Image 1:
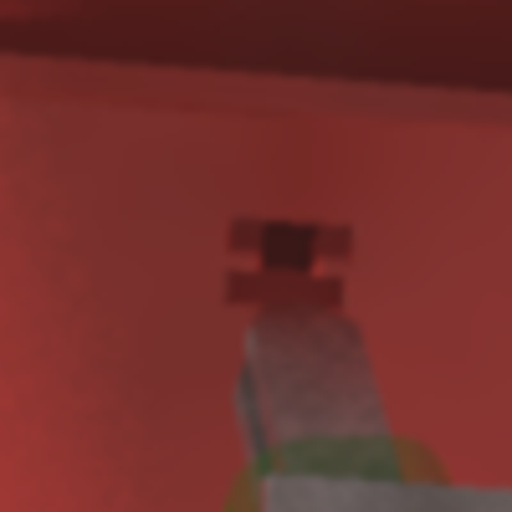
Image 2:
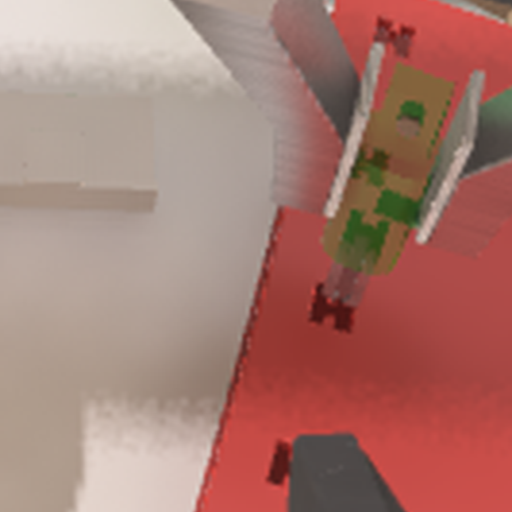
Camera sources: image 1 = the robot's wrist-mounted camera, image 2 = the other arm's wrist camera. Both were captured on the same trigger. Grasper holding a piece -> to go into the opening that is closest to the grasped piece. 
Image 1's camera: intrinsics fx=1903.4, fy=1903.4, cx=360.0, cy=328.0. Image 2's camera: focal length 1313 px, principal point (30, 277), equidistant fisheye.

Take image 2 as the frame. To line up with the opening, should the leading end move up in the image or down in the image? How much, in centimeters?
0.00 cm
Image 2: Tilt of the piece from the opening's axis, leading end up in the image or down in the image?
down
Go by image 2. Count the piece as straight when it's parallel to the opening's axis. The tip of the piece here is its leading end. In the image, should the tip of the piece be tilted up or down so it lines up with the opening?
up
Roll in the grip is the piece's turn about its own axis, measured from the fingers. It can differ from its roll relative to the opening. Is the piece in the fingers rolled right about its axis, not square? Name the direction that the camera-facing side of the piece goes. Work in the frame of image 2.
no
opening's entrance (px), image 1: (288, 267)
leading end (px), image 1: (285, 323)
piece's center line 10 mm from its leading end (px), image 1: (314, 437)
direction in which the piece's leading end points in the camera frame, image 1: [-0.20, -0.70, 0.69]
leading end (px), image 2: (340, 295)
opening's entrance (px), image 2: (333, 306)
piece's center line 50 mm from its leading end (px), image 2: (417, 99)
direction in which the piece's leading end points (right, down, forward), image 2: [-0.05, 0.58, 0.81]
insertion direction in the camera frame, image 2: [-0.03, 0.41, 0.91]
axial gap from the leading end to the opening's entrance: 0.51 cm
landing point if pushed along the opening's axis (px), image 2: (333, 306)
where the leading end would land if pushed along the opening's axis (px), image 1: (288, 266)
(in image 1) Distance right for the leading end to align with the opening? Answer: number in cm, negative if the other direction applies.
0.00
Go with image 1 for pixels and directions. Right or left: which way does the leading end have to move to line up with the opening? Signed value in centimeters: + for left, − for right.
0.00
